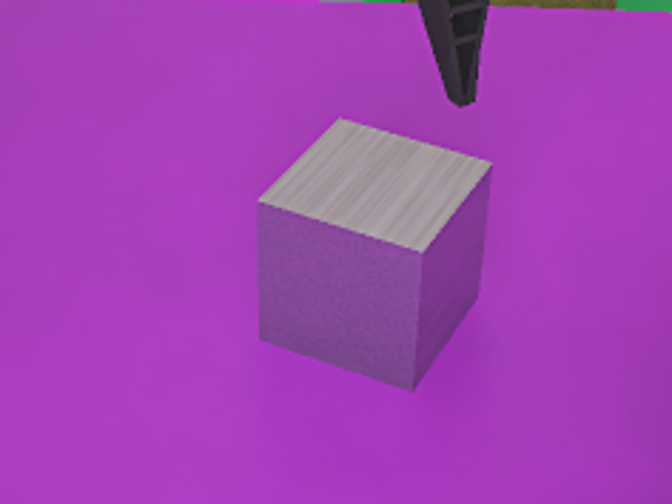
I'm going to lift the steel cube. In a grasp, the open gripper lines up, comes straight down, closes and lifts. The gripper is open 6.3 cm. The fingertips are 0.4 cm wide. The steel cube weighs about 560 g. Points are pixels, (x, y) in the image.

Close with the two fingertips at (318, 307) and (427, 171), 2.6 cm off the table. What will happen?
It's held firmly, and lifts cleanly.
